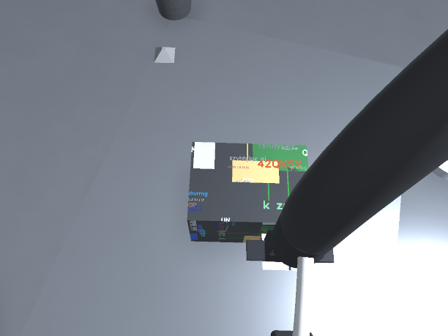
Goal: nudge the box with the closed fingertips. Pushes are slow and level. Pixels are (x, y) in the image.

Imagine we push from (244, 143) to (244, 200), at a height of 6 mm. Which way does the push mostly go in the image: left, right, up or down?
down

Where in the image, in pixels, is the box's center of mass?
(246, 195)

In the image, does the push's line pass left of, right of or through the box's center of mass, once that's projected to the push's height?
Through it

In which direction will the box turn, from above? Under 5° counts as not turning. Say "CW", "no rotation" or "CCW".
no rotation
